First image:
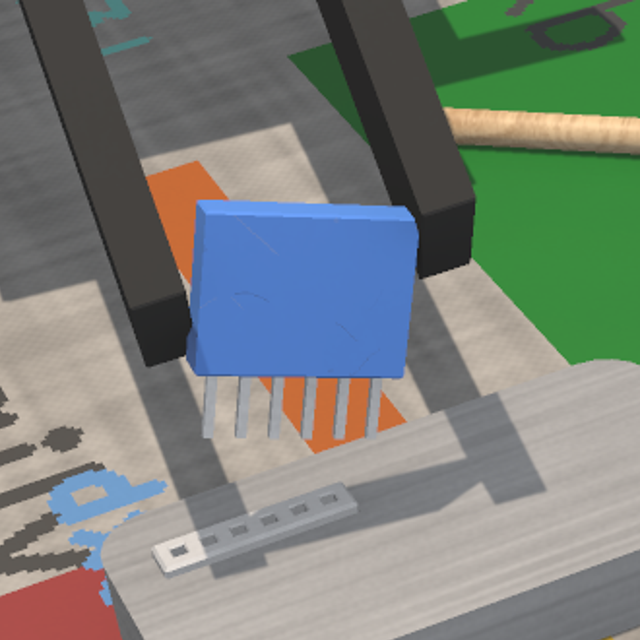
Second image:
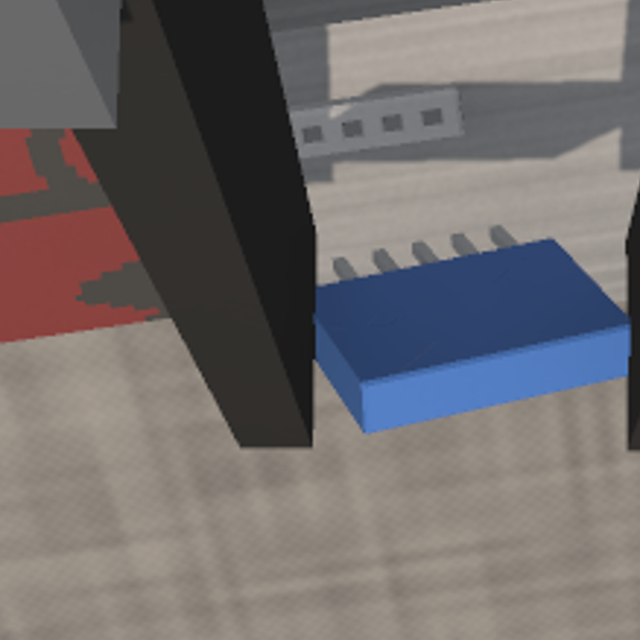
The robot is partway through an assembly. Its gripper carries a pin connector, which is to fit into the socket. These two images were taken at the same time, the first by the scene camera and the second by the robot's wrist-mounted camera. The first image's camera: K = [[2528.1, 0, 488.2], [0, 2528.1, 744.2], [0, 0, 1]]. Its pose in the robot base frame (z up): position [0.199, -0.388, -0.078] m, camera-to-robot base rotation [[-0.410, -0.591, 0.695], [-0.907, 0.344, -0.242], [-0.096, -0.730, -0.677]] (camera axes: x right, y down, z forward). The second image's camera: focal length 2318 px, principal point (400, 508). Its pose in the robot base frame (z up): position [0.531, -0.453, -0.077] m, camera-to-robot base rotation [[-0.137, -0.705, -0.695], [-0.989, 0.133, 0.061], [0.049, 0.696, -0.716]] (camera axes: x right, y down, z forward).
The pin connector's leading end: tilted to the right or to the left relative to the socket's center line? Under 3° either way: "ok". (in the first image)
Left
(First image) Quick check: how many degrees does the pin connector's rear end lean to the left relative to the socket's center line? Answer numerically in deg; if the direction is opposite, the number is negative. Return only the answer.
-15
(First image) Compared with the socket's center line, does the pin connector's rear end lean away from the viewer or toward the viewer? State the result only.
Away
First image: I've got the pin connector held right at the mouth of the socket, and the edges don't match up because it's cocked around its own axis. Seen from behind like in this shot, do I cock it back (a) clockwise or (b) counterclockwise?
b
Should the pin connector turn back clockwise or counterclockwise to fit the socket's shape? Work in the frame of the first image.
counterclockwise
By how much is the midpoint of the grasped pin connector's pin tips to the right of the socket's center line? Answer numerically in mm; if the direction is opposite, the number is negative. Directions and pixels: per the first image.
+5
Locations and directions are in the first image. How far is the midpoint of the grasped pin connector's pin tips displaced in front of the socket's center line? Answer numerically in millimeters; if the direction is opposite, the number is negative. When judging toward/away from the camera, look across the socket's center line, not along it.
+3
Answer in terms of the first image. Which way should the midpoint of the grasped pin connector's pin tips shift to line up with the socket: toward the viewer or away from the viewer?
Away
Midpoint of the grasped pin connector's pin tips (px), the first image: (289, 437)
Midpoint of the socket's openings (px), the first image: (254, 523)
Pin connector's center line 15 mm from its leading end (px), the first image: (301, 298)
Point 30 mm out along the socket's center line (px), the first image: (206, 287)
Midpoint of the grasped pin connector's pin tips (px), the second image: (398, 251)
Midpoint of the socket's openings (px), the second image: (332, 133)
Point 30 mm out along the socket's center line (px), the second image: (343, 357)
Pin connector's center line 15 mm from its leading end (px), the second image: (459, 327)
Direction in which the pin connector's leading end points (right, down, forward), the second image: [-0.32, -0.49, 0.81]
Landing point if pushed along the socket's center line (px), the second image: (391, 164)
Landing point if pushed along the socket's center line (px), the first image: (306, 530)
